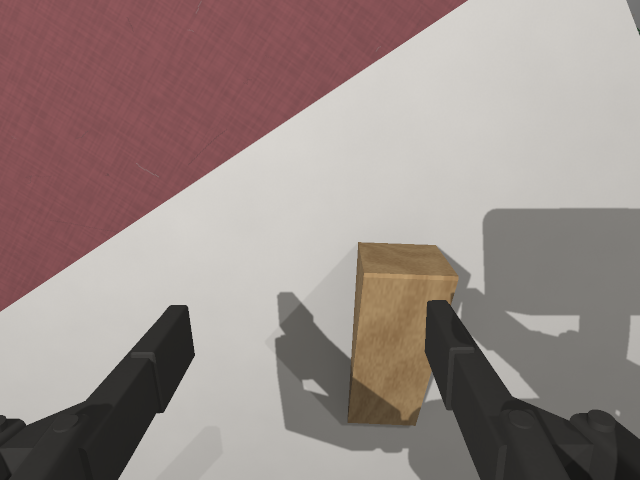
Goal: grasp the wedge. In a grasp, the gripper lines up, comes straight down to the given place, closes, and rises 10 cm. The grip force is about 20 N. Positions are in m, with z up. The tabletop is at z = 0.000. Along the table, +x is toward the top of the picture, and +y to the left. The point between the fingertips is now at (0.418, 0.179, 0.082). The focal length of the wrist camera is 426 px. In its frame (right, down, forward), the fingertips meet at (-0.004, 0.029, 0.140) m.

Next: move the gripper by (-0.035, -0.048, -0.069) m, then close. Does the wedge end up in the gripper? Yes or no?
Yes

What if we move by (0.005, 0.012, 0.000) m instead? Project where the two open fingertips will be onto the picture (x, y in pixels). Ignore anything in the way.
(155, 316) and (390, 312)

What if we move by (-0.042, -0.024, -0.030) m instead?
(278, 382) and (460, 380)

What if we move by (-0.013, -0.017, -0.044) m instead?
(265, 305) and (442, 302)

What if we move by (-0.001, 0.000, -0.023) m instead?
(210, 303) and (412, 299)

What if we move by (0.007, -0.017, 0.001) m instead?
(242, 312) and (482, 308)

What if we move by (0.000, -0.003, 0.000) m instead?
(200, 331) and (434, 327)

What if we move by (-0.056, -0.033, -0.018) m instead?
(297, 432) and (487, 430)

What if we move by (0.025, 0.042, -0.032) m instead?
(105, 231) and (302, 226)
